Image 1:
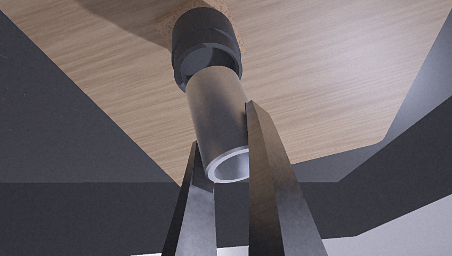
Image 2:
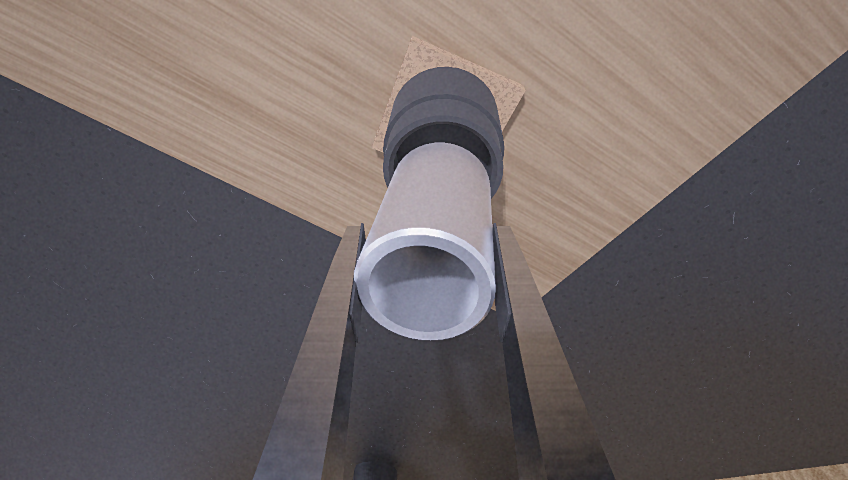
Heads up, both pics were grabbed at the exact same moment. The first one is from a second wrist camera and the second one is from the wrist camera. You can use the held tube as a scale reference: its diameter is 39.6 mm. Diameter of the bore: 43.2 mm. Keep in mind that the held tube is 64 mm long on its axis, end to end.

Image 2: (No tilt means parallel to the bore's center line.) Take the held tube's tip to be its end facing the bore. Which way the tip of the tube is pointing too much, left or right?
It points too much to the right.

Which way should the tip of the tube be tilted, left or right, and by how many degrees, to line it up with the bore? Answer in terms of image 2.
Left, 3 degrees

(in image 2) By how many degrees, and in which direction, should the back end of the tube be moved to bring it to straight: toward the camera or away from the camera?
8°, away from the camera

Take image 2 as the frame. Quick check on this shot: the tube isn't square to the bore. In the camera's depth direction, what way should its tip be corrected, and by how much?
Toward the camera, 8°

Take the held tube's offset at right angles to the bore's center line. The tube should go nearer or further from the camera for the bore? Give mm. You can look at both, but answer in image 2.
Further, 2 mm.

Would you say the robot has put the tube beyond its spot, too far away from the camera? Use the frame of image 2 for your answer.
No

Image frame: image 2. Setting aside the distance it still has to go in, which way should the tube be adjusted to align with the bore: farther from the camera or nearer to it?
Farther
